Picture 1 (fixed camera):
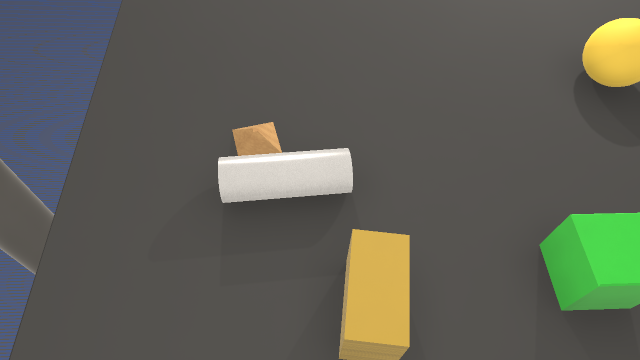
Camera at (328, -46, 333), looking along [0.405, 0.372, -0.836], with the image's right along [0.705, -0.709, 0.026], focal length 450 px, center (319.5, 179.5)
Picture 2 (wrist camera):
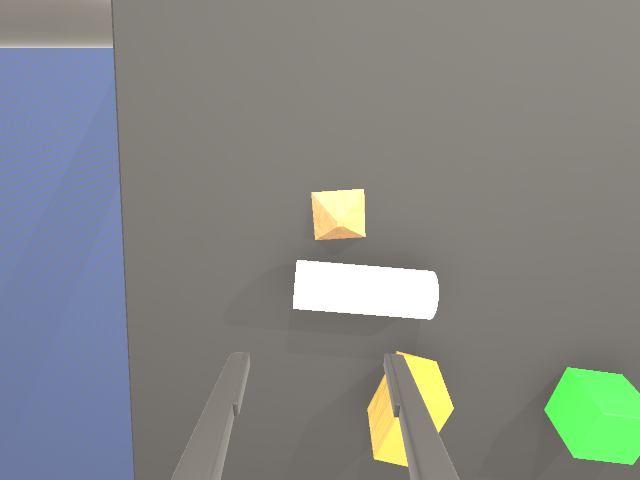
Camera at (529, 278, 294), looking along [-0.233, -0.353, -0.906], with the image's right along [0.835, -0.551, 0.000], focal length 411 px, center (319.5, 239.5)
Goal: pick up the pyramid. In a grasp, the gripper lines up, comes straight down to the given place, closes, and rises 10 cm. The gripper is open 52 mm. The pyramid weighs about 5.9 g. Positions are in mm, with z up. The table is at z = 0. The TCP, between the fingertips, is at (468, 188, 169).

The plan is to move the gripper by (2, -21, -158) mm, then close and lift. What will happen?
It slips out of the fingers as they lift.
